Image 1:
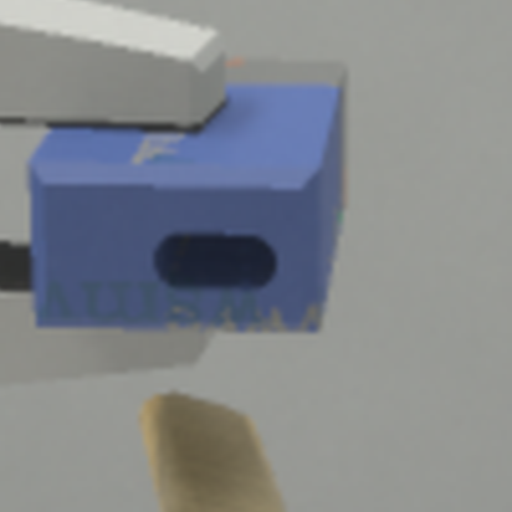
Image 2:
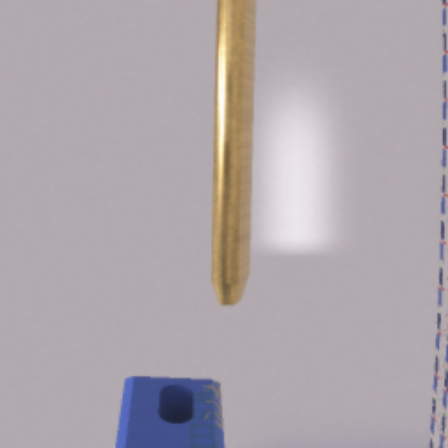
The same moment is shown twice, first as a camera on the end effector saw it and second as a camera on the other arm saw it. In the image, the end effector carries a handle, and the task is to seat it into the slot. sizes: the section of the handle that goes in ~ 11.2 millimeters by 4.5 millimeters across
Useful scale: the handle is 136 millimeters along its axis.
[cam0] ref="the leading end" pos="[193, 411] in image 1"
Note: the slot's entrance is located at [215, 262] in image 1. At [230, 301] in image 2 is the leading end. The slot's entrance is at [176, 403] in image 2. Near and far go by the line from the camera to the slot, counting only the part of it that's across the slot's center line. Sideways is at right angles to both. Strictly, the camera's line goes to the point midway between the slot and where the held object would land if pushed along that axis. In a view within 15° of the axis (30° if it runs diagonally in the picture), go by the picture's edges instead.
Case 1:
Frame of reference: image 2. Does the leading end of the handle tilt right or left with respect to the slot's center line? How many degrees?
right, 2.7°
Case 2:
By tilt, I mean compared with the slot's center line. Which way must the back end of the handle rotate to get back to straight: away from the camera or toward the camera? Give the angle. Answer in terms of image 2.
Toward the camera, 12.6°
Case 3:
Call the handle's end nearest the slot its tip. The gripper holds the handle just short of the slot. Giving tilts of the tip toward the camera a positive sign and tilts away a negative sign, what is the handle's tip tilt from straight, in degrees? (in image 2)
+12.6°
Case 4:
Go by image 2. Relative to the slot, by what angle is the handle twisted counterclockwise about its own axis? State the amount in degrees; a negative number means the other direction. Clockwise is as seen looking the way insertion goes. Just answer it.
-17.9
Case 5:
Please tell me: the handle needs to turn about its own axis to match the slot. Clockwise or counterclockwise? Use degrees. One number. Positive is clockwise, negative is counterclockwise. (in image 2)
-17.9
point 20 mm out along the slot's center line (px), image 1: [191, 331]
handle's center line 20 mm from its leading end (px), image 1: [217, 490]
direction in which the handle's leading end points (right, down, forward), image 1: [-0.29, -0.23, 0.93]
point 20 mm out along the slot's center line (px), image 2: [180, 298]
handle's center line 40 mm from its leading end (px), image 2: [235, 51]
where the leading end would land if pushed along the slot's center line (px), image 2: [222, 404]
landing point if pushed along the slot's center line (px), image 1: [216, 337]
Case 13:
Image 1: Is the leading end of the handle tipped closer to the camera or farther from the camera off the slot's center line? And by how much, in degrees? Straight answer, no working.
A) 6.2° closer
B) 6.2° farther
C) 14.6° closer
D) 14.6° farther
B
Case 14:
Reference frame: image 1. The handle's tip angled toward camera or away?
away
